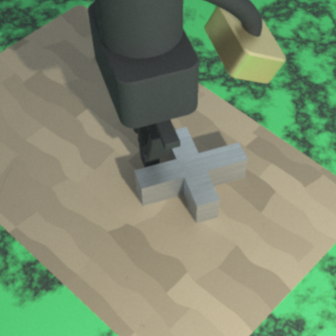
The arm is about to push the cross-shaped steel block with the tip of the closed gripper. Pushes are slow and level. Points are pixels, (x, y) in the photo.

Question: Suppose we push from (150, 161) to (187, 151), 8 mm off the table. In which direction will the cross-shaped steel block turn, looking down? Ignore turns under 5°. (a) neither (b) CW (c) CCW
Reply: b
